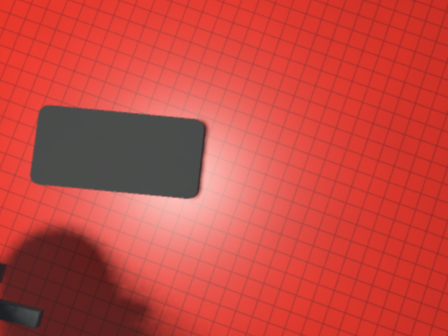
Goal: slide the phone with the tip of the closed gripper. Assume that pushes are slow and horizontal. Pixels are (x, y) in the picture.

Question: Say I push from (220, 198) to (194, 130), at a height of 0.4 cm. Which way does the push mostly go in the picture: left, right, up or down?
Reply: up

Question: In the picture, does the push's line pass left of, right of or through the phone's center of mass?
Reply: Right of it

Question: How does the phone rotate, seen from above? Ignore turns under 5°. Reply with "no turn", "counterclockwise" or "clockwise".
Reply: counterclockwise
